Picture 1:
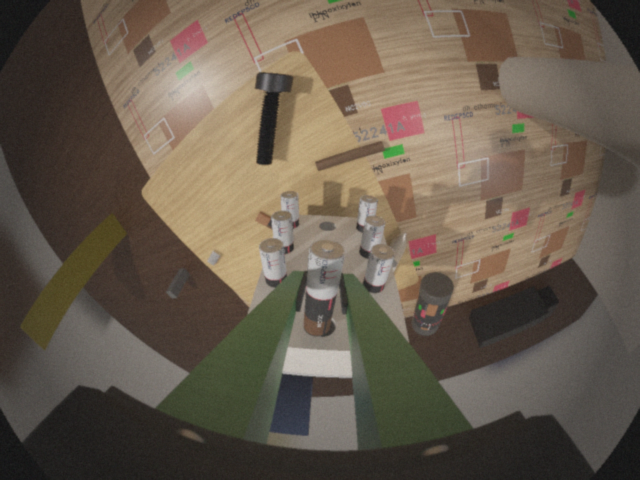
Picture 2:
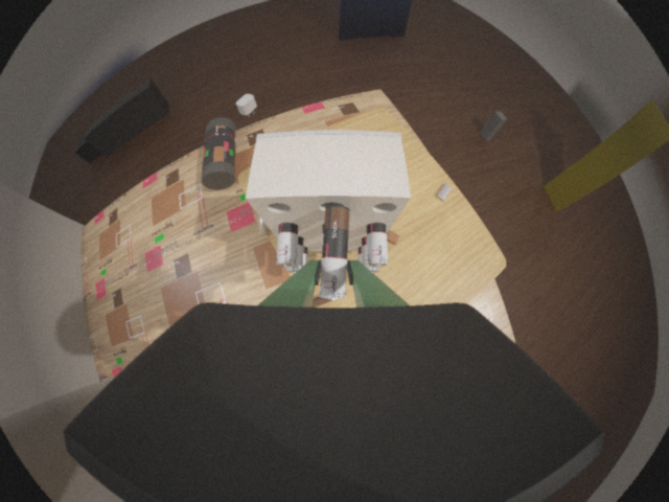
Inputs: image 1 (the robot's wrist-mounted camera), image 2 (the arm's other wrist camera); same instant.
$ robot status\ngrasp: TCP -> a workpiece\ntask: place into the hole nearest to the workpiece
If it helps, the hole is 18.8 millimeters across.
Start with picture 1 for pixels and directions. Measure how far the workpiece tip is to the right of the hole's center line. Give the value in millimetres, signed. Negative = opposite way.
-4
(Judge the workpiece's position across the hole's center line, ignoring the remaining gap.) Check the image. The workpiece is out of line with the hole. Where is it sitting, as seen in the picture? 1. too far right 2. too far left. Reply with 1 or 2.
2
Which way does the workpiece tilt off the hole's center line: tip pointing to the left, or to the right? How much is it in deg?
4° left
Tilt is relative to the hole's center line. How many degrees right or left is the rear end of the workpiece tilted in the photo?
4° right.
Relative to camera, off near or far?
Near
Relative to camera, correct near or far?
Far
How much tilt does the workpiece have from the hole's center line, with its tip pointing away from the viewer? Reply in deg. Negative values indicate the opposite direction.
-6
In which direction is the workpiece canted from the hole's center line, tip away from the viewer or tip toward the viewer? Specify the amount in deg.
6° toward
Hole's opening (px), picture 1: (322, 325)
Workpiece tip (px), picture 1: (316, 326)
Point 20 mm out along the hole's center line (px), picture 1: (323, 309)
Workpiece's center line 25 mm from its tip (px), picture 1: (319, 302)
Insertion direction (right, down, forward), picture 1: [-0.03, 0.79, 0.62]
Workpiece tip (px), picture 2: (337, 208)
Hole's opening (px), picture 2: (331, 207)
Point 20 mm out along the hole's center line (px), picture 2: (331, 232)
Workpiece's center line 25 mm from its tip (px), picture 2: (335, 242)
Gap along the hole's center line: 2 mm
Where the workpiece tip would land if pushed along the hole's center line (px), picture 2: (337, 206)
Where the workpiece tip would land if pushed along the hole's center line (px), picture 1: (316, 327)
